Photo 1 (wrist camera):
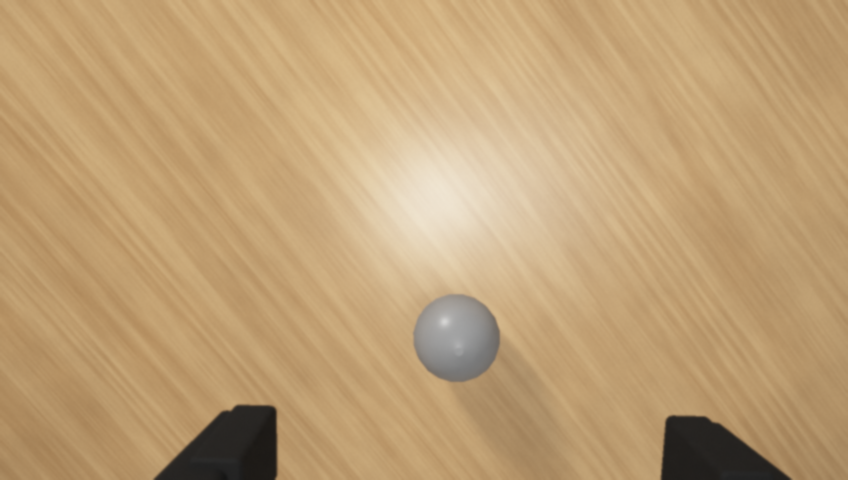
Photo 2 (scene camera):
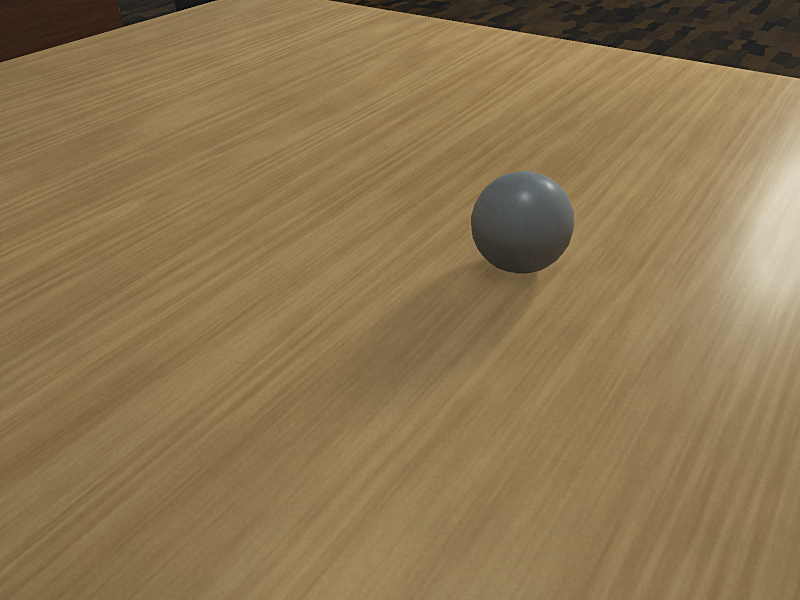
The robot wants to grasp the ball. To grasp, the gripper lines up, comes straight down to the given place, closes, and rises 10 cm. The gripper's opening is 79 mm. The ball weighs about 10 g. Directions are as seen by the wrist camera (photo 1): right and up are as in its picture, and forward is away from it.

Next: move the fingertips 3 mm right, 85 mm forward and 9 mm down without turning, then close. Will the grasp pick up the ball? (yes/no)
no

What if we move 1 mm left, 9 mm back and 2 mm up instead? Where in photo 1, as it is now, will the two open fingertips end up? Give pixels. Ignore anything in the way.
(260, 450) and (679, 460)
